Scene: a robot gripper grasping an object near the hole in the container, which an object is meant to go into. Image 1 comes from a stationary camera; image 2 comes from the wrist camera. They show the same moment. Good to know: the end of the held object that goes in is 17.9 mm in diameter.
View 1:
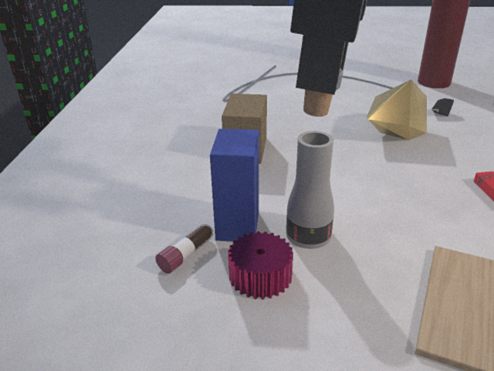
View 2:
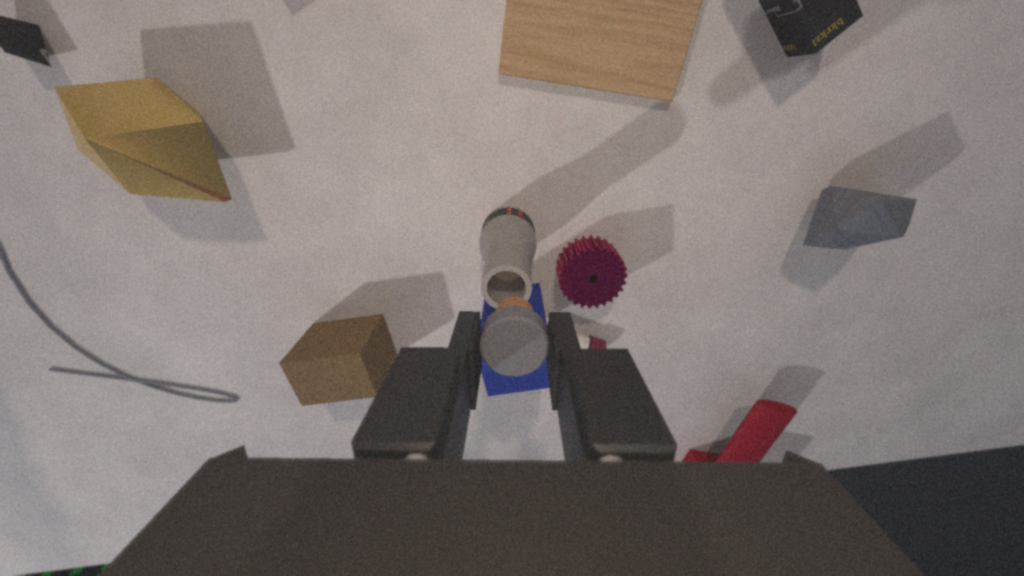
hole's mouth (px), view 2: (506, 288)
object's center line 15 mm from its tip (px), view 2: (514, 330)
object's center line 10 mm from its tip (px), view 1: (318, 96)
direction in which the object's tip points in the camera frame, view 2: [0.01, -0.37, 0.93]
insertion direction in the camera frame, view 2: [0.00, -0.45, 0.89]
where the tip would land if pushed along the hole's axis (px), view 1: (313, 141)
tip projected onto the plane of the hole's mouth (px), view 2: (514, 290)
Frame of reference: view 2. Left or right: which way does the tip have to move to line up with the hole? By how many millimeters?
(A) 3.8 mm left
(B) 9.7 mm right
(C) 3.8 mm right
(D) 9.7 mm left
A
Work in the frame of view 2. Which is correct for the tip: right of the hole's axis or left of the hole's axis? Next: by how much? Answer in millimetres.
3.8 mm right
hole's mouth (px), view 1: (315, 138)
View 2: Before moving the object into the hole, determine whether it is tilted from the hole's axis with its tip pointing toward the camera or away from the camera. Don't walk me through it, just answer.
away
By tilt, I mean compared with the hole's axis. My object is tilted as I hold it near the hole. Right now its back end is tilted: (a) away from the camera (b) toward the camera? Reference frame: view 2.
b
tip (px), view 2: (514, 313)
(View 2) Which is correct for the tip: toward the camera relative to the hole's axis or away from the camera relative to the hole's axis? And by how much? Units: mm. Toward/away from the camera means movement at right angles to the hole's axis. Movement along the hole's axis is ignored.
0.8 mm away
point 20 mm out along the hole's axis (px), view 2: (505, 309)
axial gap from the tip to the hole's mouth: 21.8 mm
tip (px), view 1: (315, 111)
